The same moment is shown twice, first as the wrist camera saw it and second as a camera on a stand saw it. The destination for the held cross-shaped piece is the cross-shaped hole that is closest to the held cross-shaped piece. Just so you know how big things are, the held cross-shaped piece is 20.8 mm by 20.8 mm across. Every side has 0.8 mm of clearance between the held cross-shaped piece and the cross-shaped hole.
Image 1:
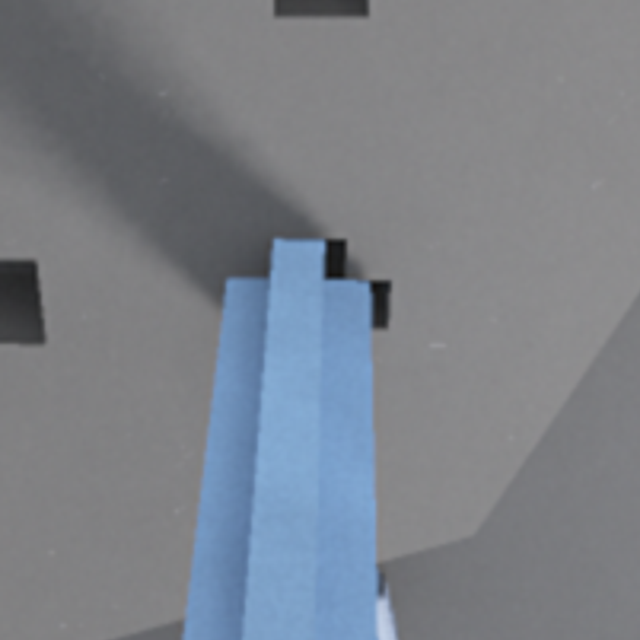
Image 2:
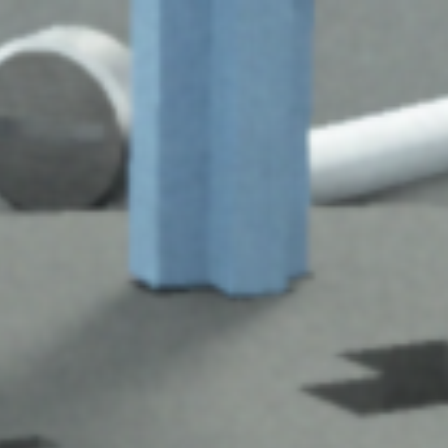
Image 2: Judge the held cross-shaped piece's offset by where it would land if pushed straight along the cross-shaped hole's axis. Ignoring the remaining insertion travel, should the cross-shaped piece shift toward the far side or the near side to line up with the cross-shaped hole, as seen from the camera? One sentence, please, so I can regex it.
It should shift toward the far side.
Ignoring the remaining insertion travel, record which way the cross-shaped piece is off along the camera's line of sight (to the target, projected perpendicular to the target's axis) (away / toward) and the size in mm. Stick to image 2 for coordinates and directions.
Toward, 3.0 mm
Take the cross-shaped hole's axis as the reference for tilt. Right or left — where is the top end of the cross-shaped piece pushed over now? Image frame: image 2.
It is pushed over to the right.
